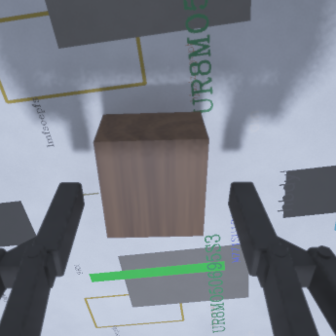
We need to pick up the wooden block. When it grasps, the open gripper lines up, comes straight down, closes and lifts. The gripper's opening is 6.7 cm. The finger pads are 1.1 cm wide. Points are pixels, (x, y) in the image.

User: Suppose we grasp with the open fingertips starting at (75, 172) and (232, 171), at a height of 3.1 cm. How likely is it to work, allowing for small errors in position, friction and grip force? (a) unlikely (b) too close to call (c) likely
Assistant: a
